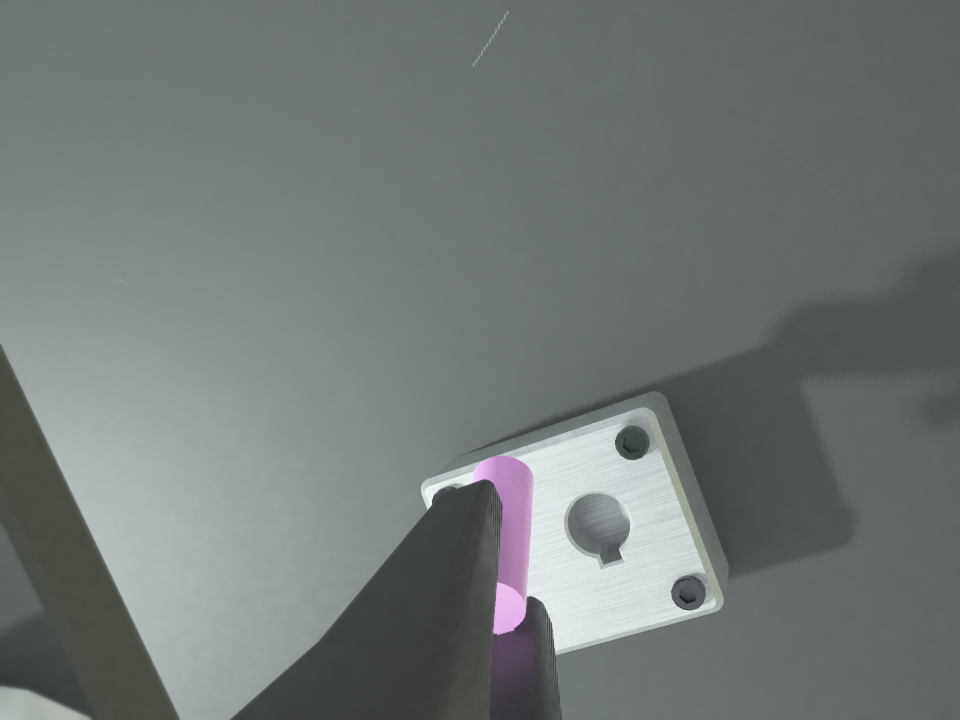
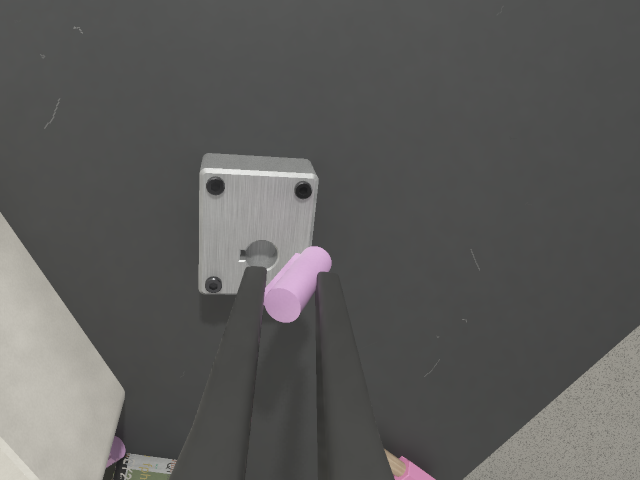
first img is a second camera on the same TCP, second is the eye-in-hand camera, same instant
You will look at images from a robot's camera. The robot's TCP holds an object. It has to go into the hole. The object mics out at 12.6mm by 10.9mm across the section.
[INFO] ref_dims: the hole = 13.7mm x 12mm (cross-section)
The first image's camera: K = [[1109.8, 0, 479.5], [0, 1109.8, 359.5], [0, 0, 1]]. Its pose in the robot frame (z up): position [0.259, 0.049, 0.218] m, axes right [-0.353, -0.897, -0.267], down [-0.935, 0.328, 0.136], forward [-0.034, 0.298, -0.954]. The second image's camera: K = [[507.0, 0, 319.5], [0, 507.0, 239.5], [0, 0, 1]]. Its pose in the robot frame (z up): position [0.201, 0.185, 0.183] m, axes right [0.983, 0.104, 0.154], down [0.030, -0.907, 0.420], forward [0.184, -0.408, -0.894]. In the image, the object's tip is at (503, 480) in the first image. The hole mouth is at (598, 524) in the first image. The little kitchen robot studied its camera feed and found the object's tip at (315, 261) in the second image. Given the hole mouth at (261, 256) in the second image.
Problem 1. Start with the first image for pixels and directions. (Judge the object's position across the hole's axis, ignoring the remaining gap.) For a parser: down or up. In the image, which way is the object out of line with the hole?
up

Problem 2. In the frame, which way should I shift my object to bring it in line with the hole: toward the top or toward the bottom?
bottom

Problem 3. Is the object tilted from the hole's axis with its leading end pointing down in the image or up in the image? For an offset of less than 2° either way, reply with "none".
up

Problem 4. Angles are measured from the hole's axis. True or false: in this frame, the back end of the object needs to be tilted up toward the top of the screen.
True

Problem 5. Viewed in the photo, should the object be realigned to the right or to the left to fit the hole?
Right

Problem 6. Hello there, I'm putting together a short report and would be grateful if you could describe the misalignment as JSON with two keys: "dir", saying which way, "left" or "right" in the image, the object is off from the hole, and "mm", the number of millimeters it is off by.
{"dir": "left", "mm": 14}

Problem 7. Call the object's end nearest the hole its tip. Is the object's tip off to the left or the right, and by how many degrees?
The left, 9°
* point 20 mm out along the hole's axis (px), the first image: (578, 557)
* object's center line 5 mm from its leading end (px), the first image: (501, 498)
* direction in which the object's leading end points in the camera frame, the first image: [0.08, -0.54, 0.84]
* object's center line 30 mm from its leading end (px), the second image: (283, 304)
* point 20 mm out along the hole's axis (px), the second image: (264, 283)
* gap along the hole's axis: 19 mm
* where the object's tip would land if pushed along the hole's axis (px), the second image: (308, 237)
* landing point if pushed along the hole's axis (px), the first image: (528, 456)

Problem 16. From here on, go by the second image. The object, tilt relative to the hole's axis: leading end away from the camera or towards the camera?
away

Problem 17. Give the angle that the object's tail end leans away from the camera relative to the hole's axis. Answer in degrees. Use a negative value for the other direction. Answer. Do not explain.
-7
